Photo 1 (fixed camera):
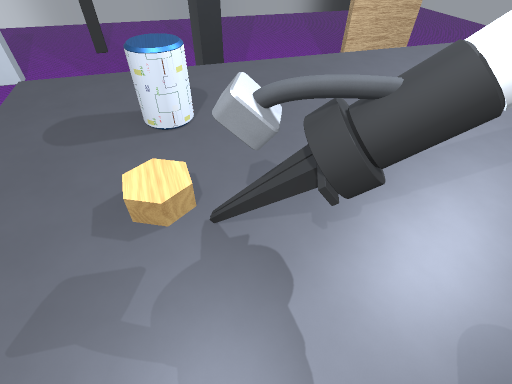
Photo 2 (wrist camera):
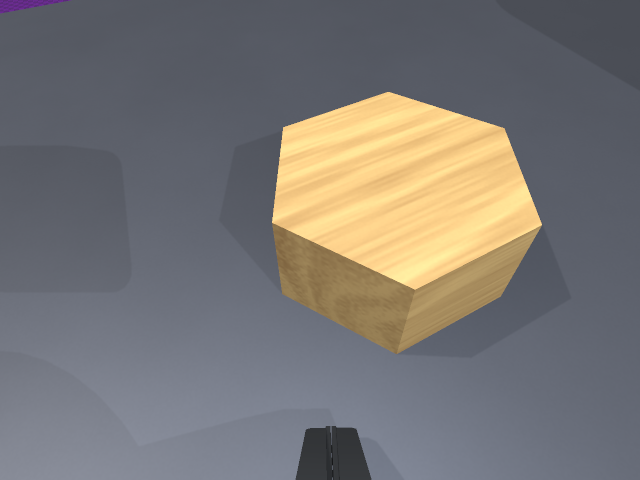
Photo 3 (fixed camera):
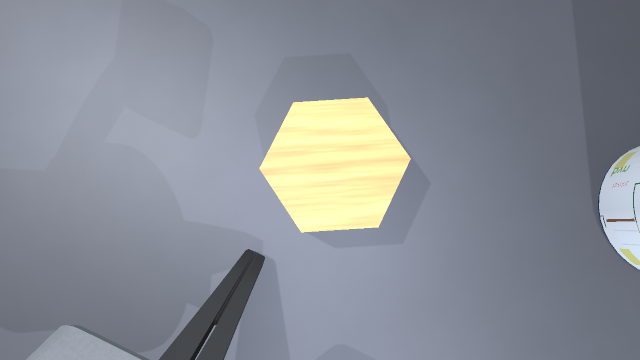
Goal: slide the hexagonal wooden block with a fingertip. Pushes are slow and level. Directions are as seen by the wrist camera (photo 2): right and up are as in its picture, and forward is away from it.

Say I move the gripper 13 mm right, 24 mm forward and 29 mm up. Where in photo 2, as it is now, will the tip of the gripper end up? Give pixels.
[376, 295]

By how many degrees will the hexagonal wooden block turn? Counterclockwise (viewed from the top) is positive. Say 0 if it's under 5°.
0
